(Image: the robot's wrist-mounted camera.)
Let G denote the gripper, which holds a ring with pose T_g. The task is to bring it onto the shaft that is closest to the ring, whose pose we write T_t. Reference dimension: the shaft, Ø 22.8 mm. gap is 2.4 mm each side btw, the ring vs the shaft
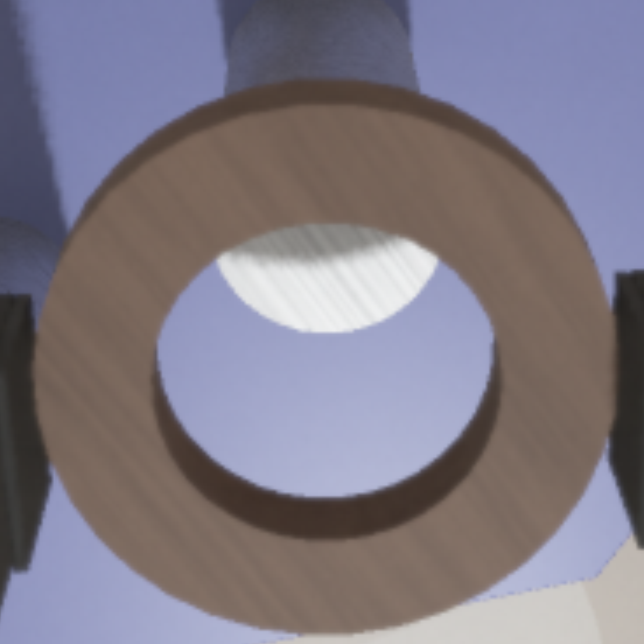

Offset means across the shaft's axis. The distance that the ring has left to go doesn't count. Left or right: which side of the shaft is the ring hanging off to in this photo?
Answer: left
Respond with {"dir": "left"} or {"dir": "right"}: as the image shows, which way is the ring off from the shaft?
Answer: {"dir": "left"}
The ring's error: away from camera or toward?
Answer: Away from the camera.
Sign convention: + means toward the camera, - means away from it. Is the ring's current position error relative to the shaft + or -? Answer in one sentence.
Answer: The error is -.
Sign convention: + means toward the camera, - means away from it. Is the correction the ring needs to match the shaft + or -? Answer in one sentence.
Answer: The correction is +.
